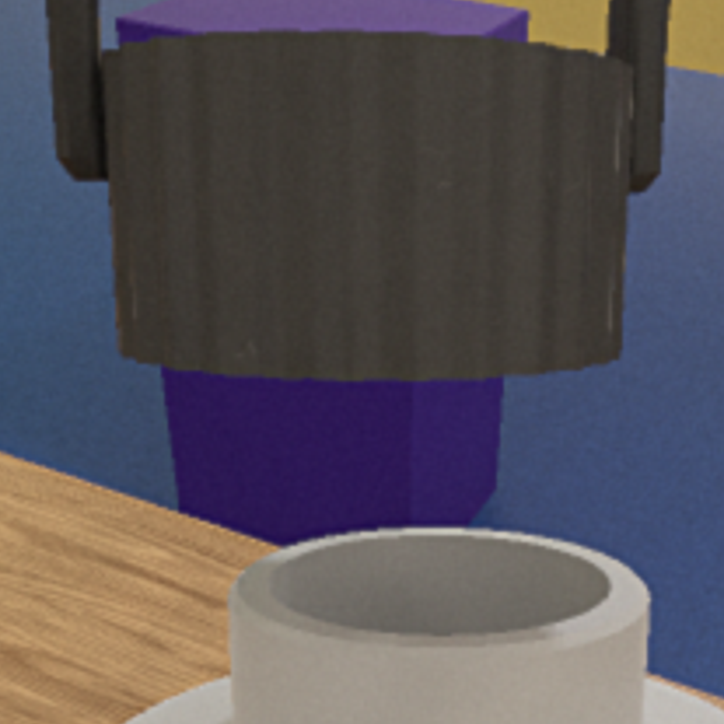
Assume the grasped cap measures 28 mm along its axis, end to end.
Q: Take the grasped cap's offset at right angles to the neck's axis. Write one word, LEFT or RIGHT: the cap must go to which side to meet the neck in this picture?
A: RIGHT
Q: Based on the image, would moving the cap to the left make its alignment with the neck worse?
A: Yes
